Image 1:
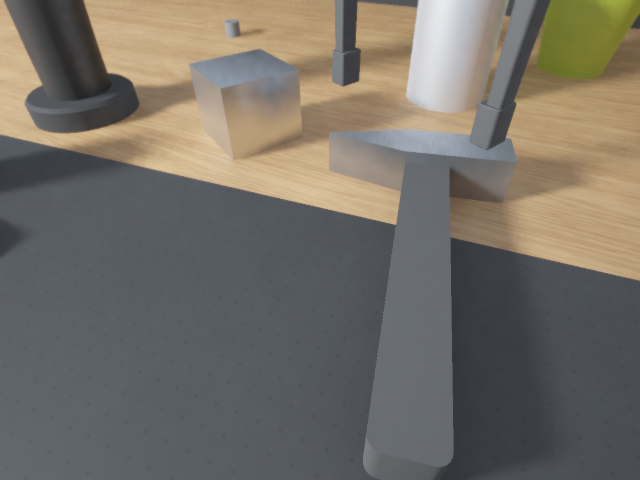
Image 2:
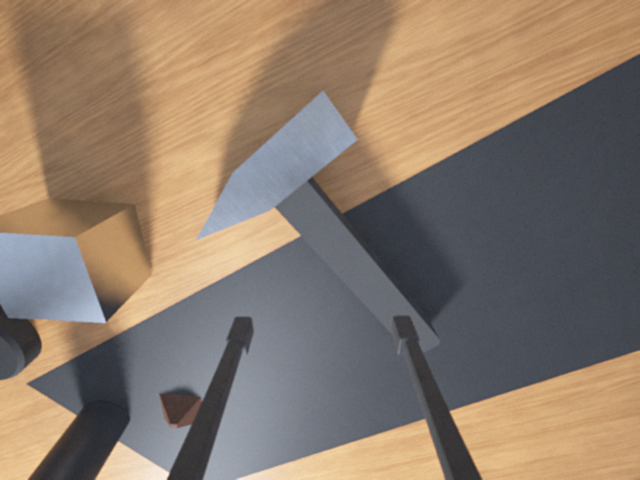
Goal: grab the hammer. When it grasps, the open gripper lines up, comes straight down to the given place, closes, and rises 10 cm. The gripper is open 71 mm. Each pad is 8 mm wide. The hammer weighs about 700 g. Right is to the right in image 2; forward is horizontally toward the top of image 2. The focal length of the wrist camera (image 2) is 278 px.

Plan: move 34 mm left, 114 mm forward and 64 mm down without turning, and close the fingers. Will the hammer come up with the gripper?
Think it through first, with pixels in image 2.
Open fingertips: (192, 76) and (325, 75)
Their height above the table: 16 mm
Way in: clear.
Between the pads: nothing. They close 3 mm to the side of it.
Answer: No

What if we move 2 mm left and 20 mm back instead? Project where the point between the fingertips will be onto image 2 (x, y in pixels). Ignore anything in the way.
(319, 352)

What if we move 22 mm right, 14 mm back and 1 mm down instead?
(362, 342)

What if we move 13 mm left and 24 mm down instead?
(300, 294)

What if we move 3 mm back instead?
(322, 328)

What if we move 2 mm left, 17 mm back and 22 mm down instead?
(318, 319)

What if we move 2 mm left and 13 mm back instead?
(318, 342)

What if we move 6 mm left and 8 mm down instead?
(311, 313)
